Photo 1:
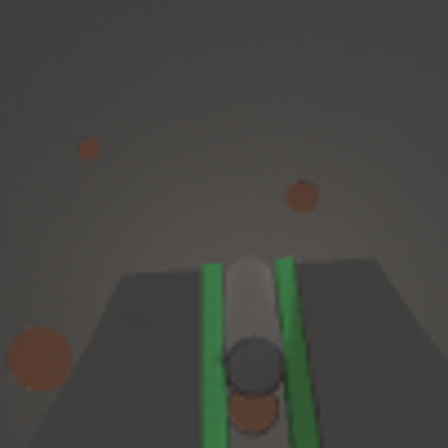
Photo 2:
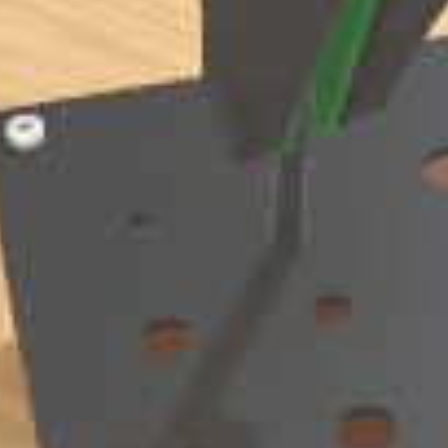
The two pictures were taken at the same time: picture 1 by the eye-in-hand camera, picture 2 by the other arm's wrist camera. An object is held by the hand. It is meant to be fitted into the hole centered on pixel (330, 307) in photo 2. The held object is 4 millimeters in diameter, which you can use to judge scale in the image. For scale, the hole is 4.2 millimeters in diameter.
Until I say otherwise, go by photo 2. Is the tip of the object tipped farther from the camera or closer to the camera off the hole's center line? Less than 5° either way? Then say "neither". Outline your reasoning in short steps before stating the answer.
If it were straight, the object would be seen about 45° from end-on
It's seen about 37° from end-on
Its rear end leans 45 - 37 = 8° closer to the camera, so its tip points farther from the camera
Answer: Farther
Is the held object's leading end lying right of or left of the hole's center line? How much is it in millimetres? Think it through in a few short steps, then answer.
Tip at (286, 242), hole at (330, 307)
Gap along the axis ≈ 0.4 mm
Pushed straight in, it lands at (286, 245)
Its miss has a component of 40.5 px left
Scale that way ≈ 8.41 px/mm
Offset = 40.5 / 8.41 = 4.8 mm
Answer: Left, 4.8 mm
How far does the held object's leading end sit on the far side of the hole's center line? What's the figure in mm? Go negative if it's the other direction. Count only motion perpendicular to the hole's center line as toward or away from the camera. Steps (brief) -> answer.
Tip at (286, 242), hole at (330, 307)
Gap along the axis ≈ 0.4 mm
Pushed straight in, it lands at (286, 245)
Its miss has a component of 64.3 px farther from the camera
Scale that way ≈ 6.11 px/mm
Offset = 64.3 / 6.11 = 10.5 mm
Answer: 10.5
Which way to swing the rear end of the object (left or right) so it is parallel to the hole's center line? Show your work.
Tip at (286, 242)
10 mm back along its center line: (289, 189)
If it were straight, that would be at (283, 180)
The difference has a component of 6.3 px right
At about 8.57 px/mm, that's 6.3 / 8.57 = 0.7 mm
Its rear end leans asin(0.7 / 10) = 4° that way, so its tip points left
Answer: Left
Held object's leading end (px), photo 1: (248, 279)
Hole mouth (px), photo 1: (252, 409)
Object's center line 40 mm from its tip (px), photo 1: (254, 359)
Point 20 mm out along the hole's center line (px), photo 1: (252, 420)
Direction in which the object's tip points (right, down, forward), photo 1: [0.05, -0.11, 0.99]
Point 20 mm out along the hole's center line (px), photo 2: (325, 180)
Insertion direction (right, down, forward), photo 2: [0.02, 0.59, 0.81]
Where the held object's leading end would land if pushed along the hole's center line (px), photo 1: (248, 279)
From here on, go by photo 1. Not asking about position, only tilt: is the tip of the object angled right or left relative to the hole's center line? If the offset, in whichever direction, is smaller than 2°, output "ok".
ok
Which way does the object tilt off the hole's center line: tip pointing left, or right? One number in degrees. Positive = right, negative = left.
-1
